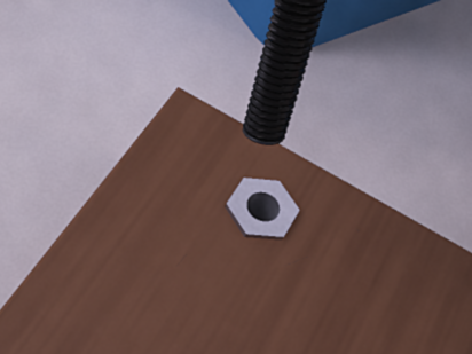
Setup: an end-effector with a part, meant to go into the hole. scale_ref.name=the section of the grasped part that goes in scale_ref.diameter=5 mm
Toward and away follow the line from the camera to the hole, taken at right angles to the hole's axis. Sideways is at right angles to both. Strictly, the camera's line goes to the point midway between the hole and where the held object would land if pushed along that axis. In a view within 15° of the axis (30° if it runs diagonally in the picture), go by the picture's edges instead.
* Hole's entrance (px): (263, 206)
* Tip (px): (263, 134)
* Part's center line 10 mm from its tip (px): (287, 48)
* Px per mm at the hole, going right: 6.0
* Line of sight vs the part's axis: 61°
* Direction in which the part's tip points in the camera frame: [-0.12, 0.72, 0.68]
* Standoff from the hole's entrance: 32.4 mm
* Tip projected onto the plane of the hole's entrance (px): (204, 259)
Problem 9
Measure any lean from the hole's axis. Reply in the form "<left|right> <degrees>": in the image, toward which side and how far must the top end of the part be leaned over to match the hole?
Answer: right 9
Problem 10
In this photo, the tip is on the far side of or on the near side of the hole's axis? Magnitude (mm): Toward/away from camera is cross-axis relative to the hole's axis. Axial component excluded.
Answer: Near side, 14.1 mm
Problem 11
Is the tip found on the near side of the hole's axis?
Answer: Yes
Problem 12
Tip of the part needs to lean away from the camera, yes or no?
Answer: Yes
